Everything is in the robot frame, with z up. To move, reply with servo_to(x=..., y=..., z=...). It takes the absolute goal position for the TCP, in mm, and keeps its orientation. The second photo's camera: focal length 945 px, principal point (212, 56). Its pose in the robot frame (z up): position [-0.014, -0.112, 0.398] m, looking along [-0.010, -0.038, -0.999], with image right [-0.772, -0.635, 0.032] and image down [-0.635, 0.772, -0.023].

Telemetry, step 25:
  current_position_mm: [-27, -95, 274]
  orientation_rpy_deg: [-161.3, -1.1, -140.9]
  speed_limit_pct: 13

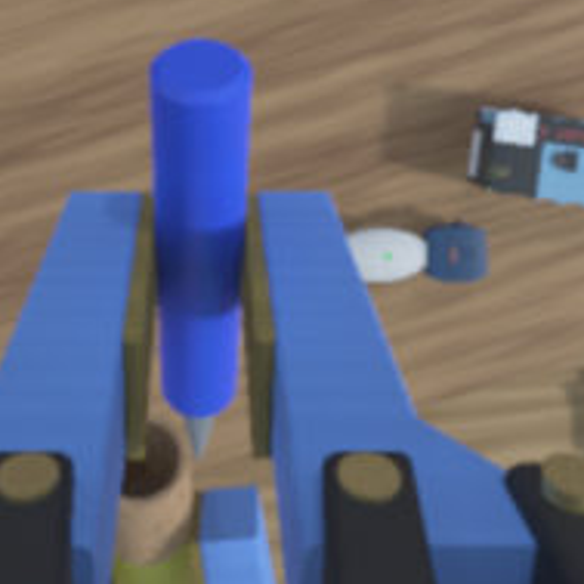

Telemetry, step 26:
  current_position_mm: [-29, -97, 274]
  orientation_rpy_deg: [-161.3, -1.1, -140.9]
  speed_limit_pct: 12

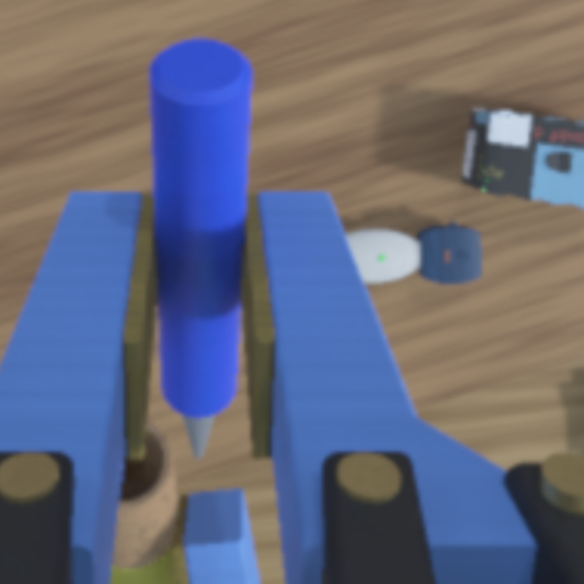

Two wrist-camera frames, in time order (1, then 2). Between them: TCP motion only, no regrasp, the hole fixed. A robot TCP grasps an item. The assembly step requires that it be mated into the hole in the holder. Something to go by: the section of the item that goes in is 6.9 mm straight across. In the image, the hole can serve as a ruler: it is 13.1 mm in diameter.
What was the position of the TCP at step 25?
[-27, -95, 274]
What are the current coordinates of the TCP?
[-29, -97, 274]
